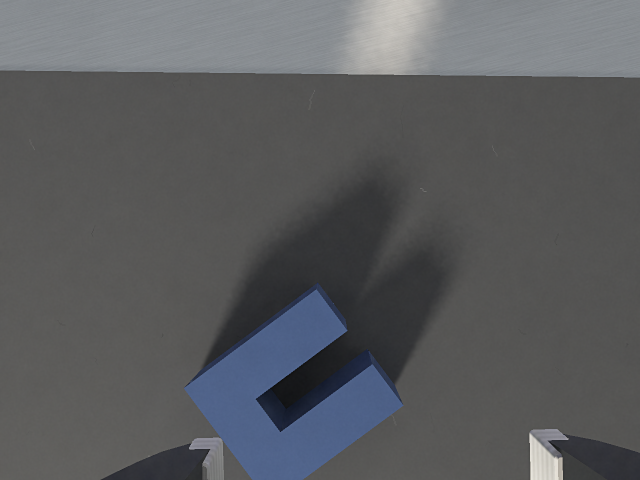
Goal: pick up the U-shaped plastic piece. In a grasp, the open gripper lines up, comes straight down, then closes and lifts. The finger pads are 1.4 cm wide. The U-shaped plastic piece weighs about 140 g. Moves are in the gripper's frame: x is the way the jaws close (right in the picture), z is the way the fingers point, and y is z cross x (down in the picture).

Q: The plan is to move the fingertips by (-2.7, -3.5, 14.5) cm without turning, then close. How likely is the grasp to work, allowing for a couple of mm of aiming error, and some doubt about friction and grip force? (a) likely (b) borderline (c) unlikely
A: c

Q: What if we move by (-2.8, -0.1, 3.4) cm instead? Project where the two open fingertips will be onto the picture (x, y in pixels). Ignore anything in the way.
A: (158, 420) and (399, 413)
